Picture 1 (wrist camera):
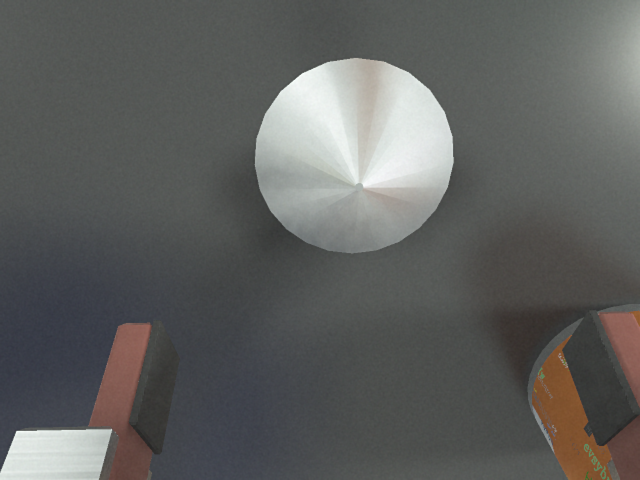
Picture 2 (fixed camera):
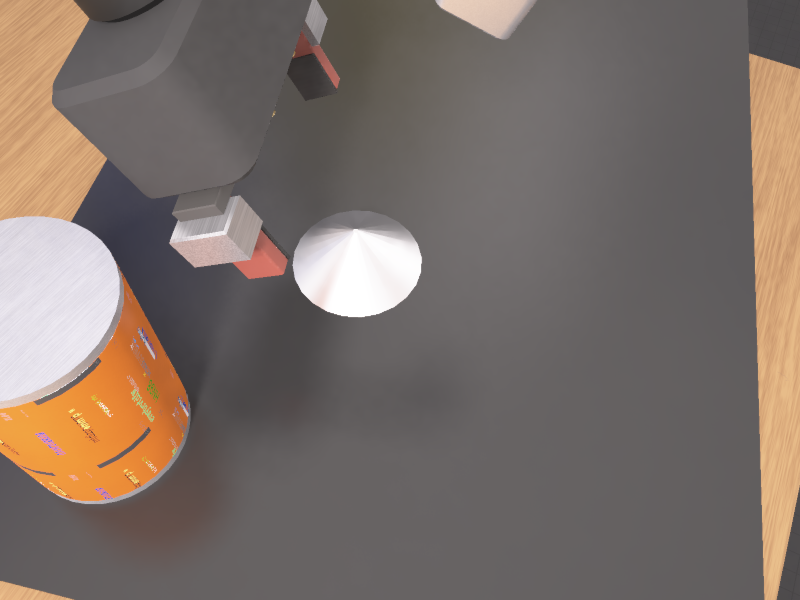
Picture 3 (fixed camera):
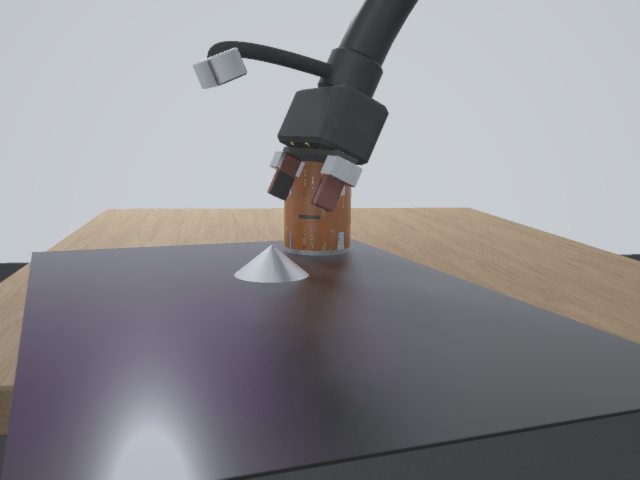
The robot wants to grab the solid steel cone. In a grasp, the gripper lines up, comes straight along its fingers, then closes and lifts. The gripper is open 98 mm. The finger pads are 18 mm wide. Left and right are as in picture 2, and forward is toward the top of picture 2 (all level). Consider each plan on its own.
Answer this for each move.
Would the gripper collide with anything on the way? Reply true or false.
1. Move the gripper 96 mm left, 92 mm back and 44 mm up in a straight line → true
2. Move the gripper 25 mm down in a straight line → false
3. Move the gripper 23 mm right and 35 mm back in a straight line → false
